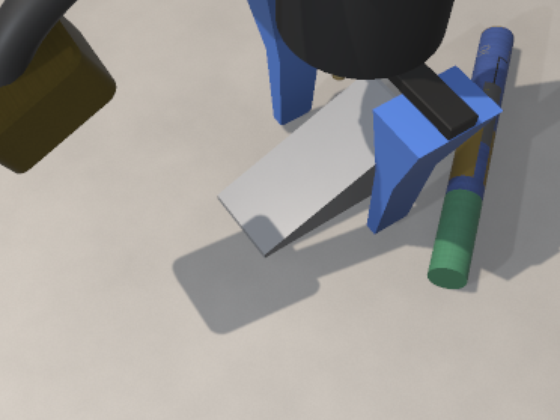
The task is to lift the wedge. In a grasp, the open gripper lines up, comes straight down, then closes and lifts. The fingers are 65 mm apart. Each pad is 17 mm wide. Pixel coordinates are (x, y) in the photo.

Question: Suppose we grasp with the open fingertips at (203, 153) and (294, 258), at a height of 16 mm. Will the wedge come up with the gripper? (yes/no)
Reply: no
